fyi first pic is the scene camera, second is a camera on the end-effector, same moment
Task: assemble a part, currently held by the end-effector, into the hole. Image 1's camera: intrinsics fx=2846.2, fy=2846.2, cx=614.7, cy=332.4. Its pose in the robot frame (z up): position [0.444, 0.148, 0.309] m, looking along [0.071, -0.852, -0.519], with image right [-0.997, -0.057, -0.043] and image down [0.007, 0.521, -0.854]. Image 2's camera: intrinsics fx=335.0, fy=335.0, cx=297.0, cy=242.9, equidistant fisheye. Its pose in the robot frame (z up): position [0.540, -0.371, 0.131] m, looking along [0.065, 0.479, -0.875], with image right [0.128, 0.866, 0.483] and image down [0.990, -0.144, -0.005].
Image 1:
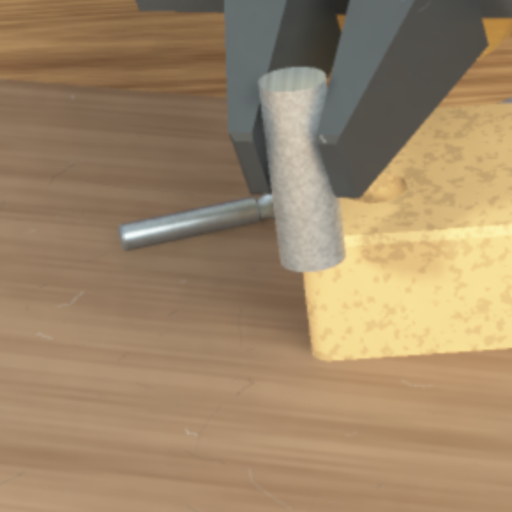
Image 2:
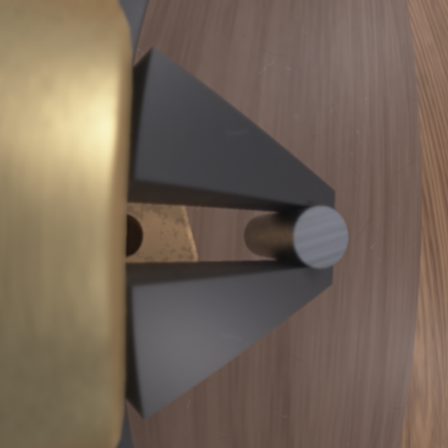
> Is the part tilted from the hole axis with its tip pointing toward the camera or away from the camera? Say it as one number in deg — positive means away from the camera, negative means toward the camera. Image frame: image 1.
-5
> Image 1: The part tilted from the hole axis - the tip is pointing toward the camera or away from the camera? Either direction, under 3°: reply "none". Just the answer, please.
toward
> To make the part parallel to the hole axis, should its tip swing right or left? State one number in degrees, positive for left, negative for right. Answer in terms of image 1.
0
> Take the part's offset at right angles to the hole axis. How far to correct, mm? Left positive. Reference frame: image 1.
-13.9 mm
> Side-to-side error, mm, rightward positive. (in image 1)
-13.9 mm
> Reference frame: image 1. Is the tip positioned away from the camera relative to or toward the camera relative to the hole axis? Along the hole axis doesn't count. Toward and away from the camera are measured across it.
toward
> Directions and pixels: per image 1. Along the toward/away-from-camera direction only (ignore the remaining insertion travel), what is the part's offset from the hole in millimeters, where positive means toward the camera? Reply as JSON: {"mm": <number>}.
{"mm": 40.5}
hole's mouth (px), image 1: (375, 187)
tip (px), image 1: (313, 257)
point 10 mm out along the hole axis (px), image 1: (371, 145)
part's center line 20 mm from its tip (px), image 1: (302, 163)
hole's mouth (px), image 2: (121, 235)
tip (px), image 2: (263, 235)
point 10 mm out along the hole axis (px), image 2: (121, 234)
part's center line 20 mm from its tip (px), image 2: (289, 236)
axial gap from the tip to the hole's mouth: 0.75 cm
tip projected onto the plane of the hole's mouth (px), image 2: (255, 236)
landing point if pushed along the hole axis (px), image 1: (317, 290)
